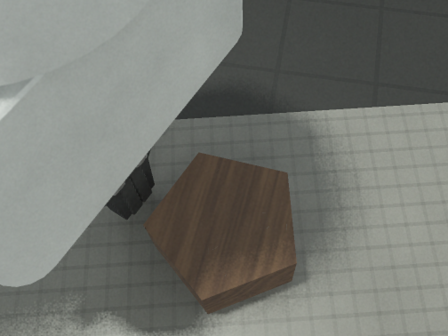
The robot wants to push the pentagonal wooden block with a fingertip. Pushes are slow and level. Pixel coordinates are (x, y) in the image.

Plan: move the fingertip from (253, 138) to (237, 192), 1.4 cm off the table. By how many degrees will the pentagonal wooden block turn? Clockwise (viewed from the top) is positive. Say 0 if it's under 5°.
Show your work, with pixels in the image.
In the image, it goes mostly down.
The center of mass is at (227, 231).
The push's line passes through the center of mass.
Pushing down, through the center of mass, slides it with almost no turn.
Answer: 0
